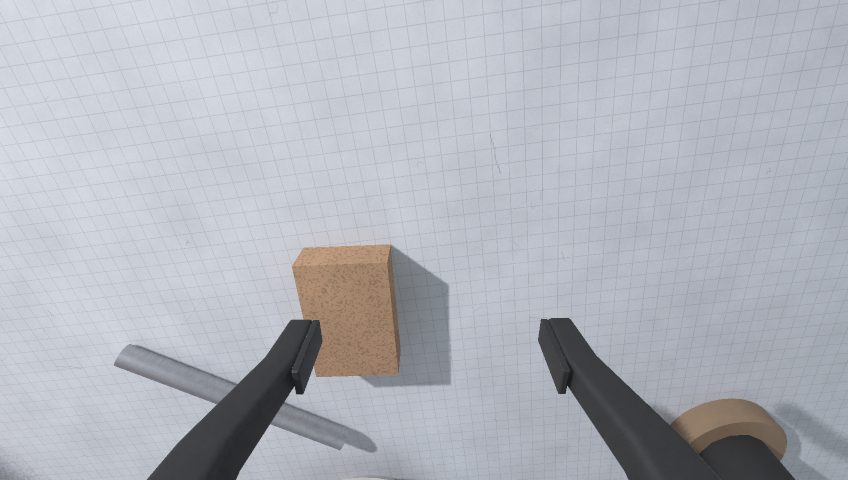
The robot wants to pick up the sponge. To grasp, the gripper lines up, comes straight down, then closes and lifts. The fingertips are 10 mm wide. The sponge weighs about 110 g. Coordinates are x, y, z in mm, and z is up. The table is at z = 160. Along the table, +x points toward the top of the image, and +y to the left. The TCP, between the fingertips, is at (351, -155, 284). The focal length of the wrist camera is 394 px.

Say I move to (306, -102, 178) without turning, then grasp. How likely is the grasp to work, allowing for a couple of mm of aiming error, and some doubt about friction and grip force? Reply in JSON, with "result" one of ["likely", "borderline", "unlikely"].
{"result": "likely"}

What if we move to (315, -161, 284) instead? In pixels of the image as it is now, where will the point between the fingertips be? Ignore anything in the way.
(444, 403)

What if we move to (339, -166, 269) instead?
(456, 331)
